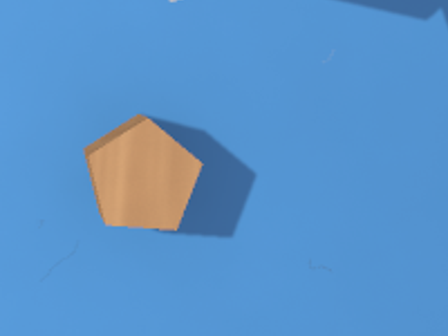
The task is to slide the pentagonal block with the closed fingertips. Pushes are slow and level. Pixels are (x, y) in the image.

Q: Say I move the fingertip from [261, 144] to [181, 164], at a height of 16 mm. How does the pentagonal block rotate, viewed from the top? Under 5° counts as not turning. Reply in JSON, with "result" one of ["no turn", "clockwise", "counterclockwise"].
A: {"result": "no turn"}
